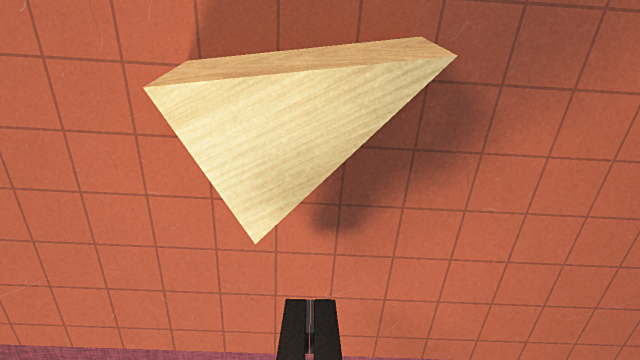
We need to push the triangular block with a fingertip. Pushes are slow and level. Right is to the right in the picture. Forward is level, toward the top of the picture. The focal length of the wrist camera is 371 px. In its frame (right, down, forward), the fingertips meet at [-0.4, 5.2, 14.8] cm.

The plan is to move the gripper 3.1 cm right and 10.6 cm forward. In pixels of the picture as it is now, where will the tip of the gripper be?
[423, 22]

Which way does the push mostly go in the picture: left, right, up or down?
up

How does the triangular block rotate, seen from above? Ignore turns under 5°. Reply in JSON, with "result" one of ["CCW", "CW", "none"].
{"result": "CCW"}
